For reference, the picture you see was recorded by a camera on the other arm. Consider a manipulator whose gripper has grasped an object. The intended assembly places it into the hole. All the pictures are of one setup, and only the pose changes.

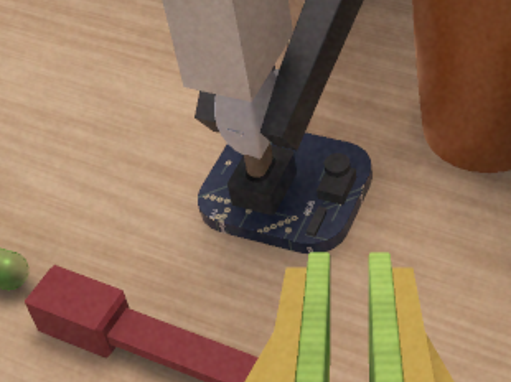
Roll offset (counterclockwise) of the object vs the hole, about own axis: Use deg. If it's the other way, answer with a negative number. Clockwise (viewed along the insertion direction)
0
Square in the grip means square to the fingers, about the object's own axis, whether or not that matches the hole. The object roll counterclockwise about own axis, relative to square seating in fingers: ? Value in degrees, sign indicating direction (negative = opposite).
0
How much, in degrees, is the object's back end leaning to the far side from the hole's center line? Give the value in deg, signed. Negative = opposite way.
0
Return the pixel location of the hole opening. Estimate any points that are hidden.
[260, 167]

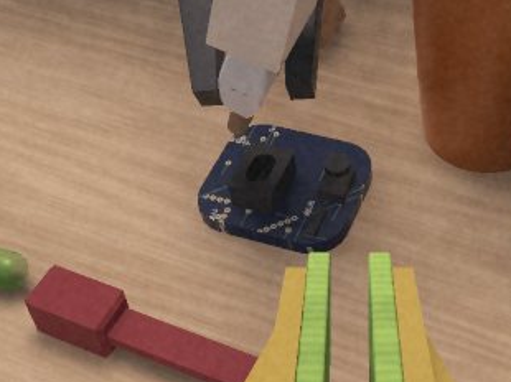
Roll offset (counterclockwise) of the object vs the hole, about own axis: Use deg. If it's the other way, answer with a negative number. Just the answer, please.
2
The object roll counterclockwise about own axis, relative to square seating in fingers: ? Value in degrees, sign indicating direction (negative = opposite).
-21
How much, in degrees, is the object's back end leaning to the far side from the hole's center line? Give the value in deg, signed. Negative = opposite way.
-10
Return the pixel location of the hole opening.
[260, 167]
